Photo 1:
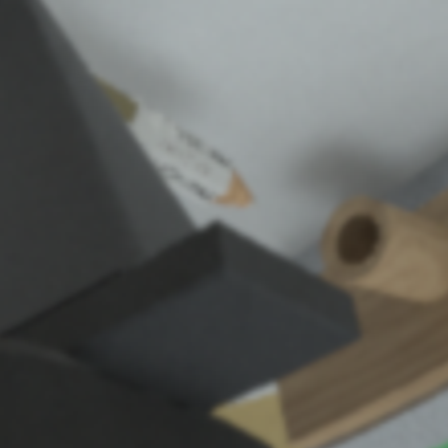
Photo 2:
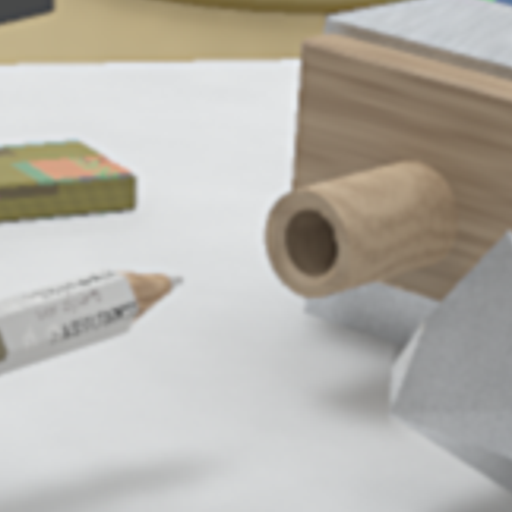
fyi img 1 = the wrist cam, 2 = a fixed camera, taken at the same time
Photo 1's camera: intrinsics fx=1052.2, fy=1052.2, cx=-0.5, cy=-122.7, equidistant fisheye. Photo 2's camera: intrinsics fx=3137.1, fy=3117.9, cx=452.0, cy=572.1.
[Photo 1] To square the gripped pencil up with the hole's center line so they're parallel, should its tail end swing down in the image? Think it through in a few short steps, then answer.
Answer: Leading end at x=256, y=205
30 mm back along its center line: x=152, y=142
If it were straight, that would be at x=141, y=164
The difference has a component of 24.6 px up in the image
At about 5.73 px/mm, that's 24.6 / 5.73 = 4.3 mm
Its tail end leans asin(4.3 / 30) = 8° that way, so its leading end points down in the image
Answer: Yes
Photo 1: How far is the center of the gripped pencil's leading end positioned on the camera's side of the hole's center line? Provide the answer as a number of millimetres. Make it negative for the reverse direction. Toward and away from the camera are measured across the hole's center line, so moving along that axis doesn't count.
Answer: +0.1
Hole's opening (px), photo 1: x=353, y=238
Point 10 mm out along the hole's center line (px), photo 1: x=324, y=228
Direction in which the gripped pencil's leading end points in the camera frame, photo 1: [0.74, 0.54, 0.39]
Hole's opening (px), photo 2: x=306, y=244
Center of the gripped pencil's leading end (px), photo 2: x=181, y=278
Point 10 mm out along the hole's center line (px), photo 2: x=267, y=255
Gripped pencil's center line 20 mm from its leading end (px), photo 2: x=84, y=310
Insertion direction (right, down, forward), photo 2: [0.61, -0.26, 0.75]
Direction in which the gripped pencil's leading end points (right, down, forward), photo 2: [0.69, -0.31, 0.65]
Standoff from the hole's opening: 30.8 mm
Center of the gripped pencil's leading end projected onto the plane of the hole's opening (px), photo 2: x=306, y=243
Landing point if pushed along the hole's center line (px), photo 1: x=354, y=238
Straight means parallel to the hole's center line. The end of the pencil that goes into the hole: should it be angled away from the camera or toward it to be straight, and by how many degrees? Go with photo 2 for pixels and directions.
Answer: Away from the camera, 8°
